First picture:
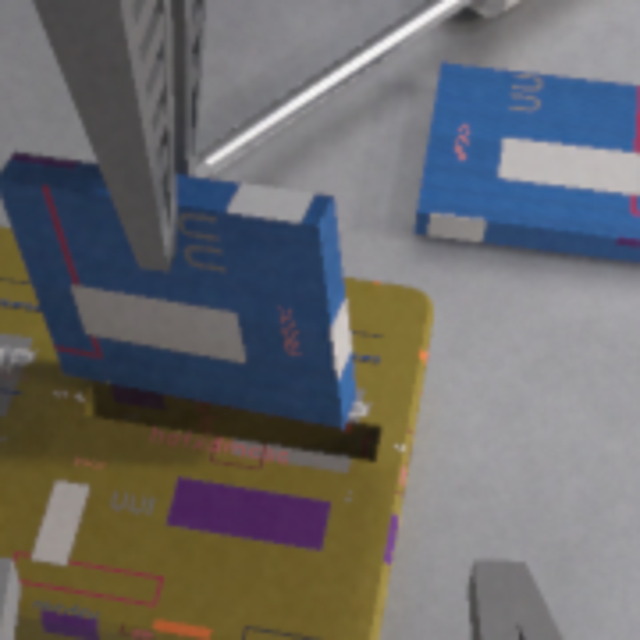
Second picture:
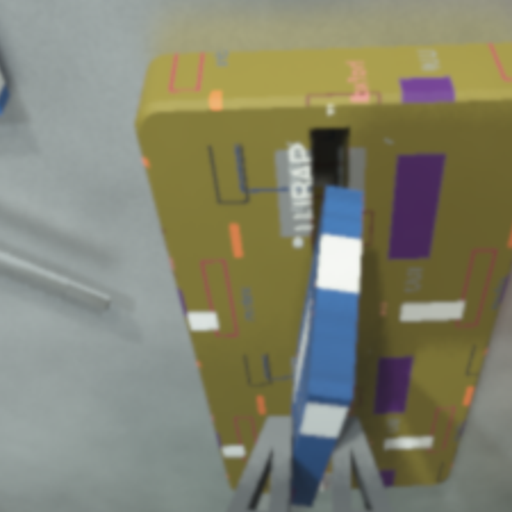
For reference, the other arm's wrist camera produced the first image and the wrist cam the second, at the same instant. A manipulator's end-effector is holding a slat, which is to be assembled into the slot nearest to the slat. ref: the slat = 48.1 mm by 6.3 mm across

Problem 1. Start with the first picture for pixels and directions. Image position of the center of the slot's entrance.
(229, 419)

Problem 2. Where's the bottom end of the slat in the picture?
(206, 386)

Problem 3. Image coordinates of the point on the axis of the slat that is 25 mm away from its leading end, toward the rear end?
(178, 269)

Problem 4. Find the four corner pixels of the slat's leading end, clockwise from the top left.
(79, 347), (356, 398), (344, 428), (63, 374)

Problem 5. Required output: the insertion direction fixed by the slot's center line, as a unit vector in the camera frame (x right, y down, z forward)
[0.01, 0.48, 0.88]

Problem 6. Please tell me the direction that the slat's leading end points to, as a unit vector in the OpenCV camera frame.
[0.12, 0.59, 0.79]

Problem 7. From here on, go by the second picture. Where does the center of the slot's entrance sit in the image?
(330, 240)

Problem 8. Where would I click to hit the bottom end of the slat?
(325, 277)

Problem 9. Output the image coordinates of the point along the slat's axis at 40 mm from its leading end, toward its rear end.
(310, 461)

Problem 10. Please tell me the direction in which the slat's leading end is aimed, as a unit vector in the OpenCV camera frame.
[0.07, -0.88, 0.47]

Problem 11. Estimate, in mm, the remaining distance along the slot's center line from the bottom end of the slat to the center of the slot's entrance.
6.6 mm

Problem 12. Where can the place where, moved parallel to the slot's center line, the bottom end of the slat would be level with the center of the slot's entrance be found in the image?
(324, 255)

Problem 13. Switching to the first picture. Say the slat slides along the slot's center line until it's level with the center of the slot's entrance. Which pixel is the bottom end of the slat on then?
(208, 409)

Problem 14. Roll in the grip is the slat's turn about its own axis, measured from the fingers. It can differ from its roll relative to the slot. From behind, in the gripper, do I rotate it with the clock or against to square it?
against

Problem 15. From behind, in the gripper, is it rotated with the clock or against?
with

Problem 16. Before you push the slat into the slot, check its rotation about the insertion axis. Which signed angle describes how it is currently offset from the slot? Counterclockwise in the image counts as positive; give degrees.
-8.2°

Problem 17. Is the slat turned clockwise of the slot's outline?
Yes.

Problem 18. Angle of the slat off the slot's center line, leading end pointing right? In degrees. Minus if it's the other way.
5.6

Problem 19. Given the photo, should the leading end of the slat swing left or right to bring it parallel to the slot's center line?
left

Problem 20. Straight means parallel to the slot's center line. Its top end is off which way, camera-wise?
Away from the camera.

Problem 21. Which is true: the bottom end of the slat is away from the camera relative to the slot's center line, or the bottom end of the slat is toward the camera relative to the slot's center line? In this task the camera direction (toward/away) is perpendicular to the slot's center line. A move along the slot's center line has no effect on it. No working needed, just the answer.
away

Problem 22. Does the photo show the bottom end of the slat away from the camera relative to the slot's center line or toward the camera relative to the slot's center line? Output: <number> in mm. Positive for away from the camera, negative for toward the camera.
2.3
